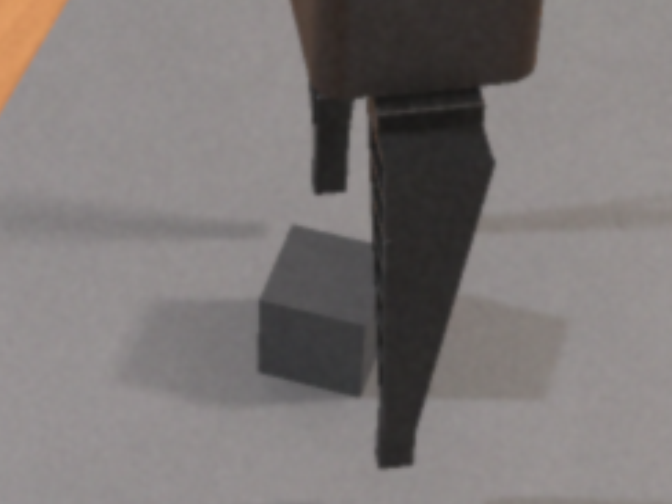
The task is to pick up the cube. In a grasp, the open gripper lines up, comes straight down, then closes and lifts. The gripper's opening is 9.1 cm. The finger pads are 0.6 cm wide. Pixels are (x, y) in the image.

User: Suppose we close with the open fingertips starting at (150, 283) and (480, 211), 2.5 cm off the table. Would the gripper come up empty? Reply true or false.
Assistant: true
